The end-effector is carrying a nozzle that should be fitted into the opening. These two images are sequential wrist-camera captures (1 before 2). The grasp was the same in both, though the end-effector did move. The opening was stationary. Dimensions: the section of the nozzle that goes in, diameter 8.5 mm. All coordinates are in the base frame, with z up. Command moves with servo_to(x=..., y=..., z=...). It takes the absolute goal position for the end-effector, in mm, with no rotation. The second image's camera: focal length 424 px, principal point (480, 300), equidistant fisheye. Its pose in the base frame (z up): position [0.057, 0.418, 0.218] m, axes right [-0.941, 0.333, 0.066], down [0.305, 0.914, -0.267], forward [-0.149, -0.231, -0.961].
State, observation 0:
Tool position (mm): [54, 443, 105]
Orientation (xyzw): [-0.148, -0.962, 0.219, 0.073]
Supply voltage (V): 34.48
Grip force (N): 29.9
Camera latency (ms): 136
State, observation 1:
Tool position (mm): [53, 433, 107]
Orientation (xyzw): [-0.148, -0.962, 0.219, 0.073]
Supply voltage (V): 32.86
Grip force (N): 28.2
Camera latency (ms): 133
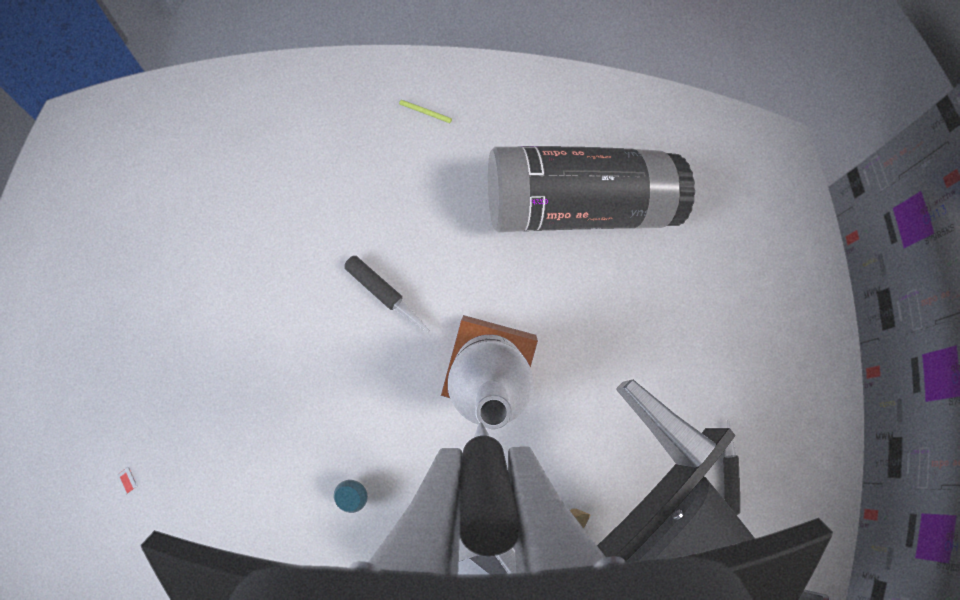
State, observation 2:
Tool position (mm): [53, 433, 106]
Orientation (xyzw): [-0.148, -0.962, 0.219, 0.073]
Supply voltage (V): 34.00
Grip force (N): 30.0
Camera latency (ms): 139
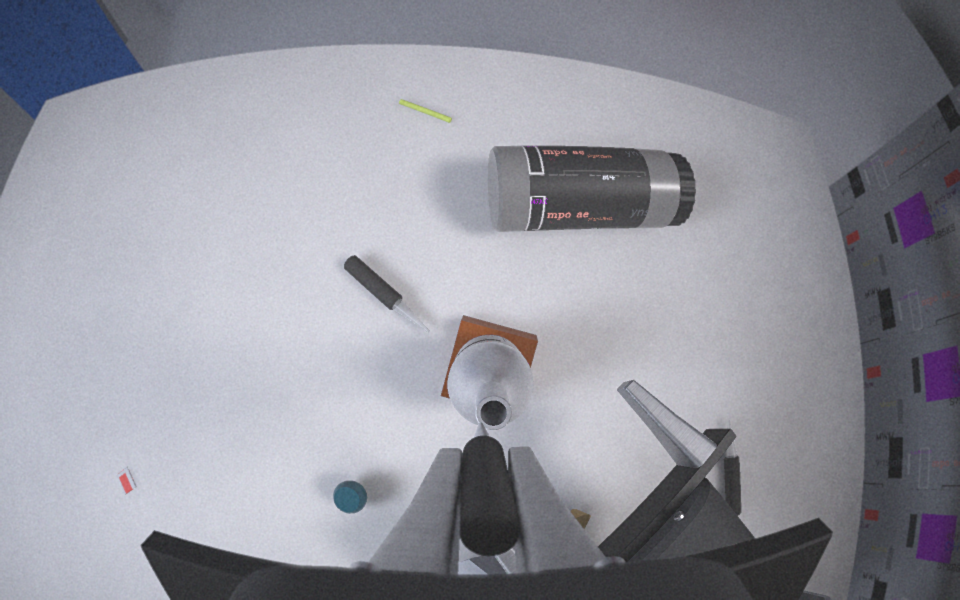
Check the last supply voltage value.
34.00 V
